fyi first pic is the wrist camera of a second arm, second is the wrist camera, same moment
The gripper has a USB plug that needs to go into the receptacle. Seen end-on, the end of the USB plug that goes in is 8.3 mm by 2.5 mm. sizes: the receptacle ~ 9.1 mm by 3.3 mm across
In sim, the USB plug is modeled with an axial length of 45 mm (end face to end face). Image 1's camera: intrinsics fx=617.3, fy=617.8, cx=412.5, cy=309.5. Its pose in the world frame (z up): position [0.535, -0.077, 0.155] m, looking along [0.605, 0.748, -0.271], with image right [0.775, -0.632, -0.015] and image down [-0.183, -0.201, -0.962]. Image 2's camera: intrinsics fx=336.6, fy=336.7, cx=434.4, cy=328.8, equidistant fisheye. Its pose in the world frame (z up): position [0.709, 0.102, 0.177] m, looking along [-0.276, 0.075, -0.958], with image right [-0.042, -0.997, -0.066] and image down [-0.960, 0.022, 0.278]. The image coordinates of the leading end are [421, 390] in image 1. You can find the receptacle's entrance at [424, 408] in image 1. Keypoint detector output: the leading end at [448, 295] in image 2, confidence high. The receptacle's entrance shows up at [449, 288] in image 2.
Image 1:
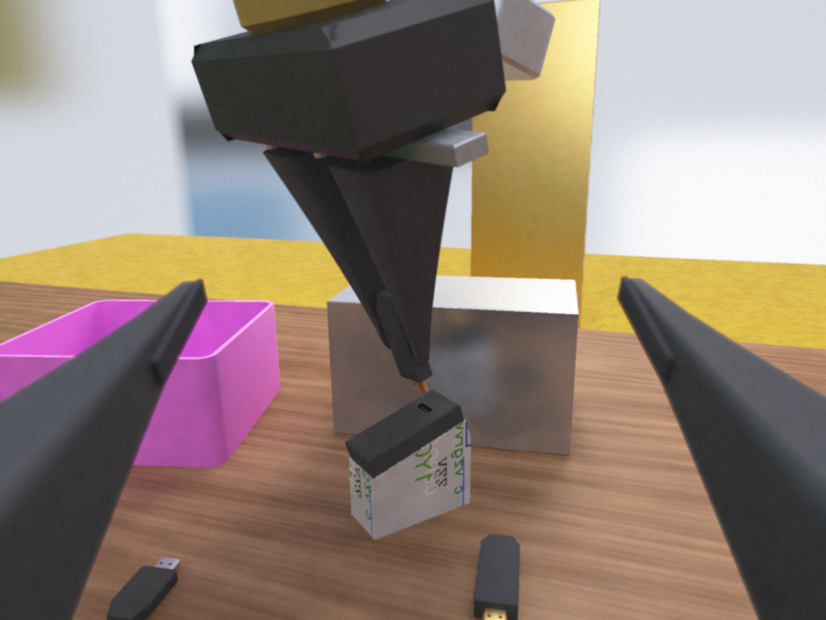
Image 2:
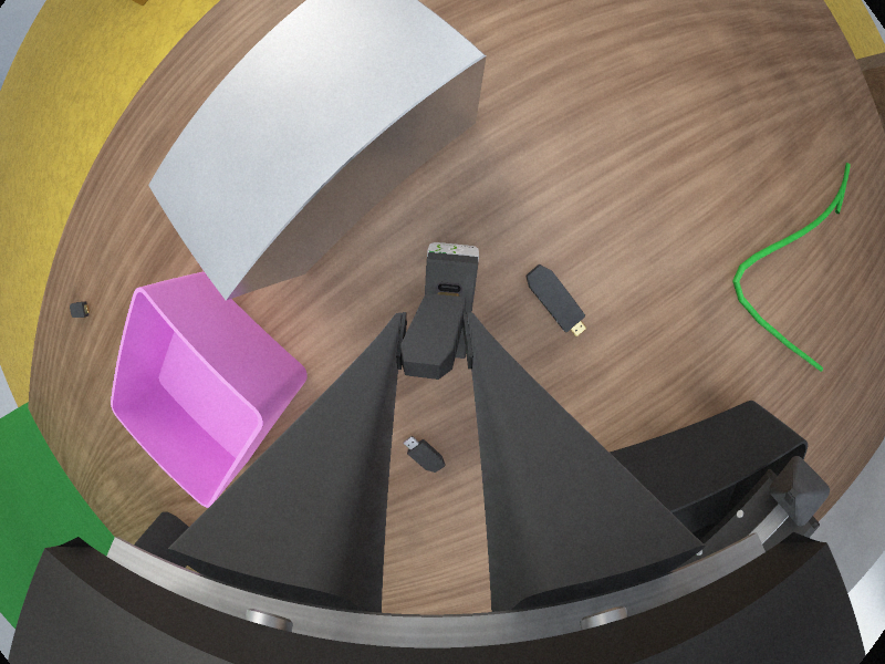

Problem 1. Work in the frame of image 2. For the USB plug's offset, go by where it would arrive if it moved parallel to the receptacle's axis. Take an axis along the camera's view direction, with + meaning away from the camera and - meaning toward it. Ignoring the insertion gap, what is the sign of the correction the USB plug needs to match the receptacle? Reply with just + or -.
+

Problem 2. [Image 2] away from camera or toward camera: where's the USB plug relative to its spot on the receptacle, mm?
toward camera, 1.0 mm

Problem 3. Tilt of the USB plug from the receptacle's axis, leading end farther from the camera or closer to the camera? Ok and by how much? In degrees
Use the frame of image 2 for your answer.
0.0°

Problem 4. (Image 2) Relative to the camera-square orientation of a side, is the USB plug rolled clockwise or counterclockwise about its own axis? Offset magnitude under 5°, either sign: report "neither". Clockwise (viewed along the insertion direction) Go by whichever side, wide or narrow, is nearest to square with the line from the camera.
Counterclockwise

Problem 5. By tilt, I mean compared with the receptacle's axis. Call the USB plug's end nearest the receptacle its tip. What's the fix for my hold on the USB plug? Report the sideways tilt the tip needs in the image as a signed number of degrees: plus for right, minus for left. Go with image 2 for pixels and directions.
-5.9°

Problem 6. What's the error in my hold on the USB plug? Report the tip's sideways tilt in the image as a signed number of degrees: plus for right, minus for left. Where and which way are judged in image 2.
5.9°
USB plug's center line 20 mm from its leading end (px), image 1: [406, 348]
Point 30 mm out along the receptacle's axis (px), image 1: [406, 346]
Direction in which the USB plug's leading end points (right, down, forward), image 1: [0.31, 0.90, 0.32]
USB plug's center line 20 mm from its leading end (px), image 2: [438, 322]
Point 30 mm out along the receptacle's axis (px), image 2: [444, 329]
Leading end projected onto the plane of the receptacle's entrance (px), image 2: [449, 285]
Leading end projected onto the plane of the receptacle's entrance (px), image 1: [426, 406]

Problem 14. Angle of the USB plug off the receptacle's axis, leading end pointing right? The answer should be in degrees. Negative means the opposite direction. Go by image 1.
2.3
